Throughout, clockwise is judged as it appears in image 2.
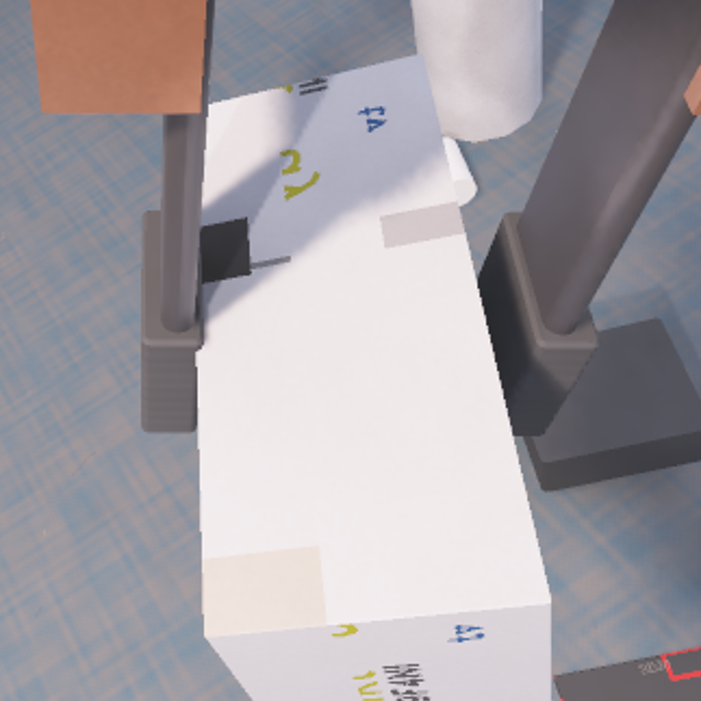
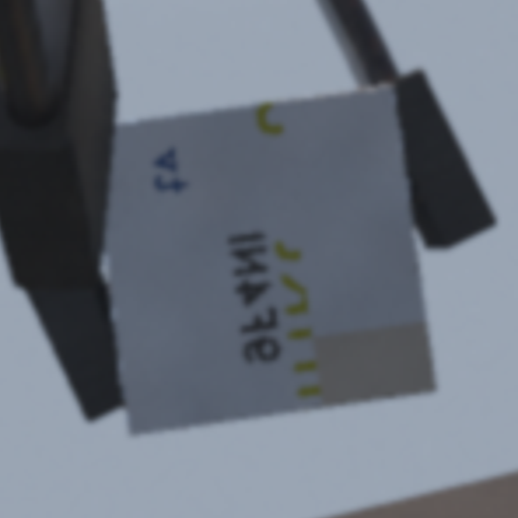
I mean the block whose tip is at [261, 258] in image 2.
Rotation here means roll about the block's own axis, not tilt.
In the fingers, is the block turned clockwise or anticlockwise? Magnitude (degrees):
clockwise, 18°
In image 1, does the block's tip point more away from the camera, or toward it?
away
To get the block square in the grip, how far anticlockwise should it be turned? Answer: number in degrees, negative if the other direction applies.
18
